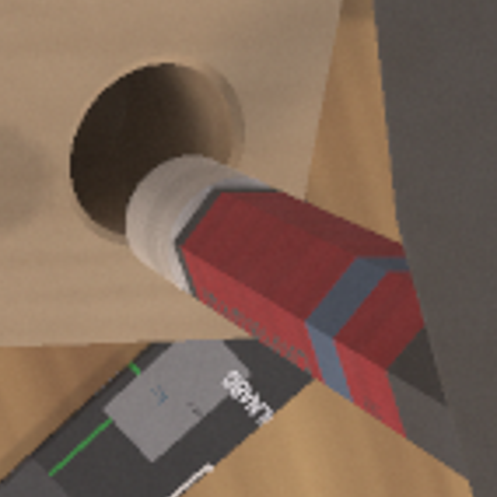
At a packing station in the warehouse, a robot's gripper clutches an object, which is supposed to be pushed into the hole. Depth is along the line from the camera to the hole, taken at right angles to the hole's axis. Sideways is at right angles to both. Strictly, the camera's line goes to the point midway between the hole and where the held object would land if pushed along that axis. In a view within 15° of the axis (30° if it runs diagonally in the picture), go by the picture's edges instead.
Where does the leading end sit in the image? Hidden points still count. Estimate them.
[177, 212]
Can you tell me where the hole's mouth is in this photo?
[153, 153]
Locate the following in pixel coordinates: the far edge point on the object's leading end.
[214, 231]
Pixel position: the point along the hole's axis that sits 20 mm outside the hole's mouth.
[224, 186]
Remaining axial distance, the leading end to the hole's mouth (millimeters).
6.8 mm
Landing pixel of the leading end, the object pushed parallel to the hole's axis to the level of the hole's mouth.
[155, 200]
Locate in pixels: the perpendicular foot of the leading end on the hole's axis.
[176, 163]
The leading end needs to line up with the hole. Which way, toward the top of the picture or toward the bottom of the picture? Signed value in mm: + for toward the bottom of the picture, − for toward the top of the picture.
-3.7
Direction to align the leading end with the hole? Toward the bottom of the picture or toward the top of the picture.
Up
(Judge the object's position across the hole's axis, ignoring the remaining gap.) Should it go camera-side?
Yes.
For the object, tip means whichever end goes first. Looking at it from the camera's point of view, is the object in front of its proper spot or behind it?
behind
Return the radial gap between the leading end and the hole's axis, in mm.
4.6
